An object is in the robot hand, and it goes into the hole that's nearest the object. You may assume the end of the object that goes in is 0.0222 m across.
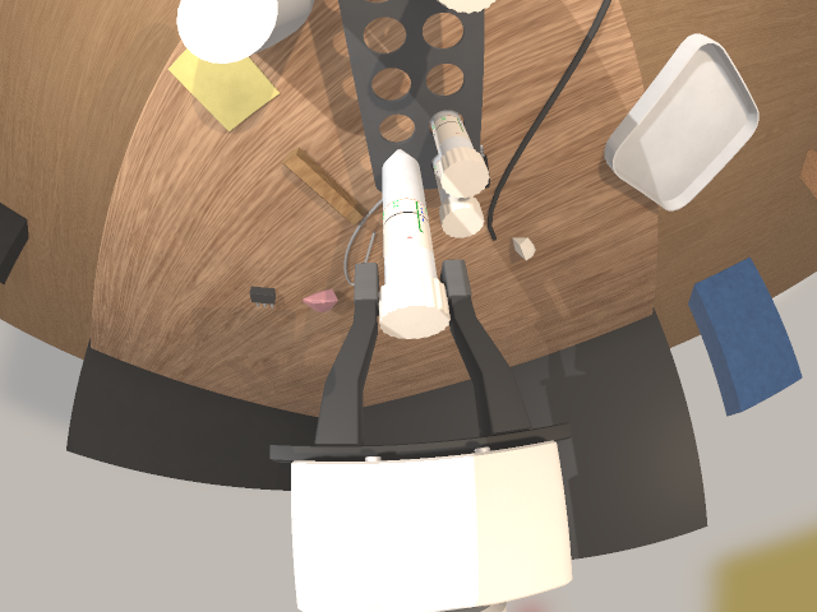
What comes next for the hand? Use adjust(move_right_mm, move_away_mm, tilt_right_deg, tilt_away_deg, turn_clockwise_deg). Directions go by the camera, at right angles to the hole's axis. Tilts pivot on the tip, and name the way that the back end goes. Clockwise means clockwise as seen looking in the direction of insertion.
adjust(0.0, 0.1, 0, 0, 0)
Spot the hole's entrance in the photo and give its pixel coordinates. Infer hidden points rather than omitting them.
[397, 129]
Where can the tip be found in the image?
[399, 153]
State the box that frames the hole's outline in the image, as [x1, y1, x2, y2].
[379, 114, 415, 144]
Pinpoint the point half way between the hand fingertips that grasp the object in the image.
[410, 271]
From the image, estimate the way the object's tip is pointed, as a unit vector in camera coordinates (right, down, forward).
[-0.07, -0.85, 0.52]
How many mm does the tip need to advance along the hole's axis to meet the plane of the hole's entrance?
32.6 mm
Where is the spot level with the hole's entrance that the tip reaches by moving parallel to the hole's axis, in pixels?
[397, 129]
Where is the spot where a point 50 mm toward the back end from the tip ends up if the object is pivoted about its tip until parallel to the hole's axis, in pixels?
[404, 202]
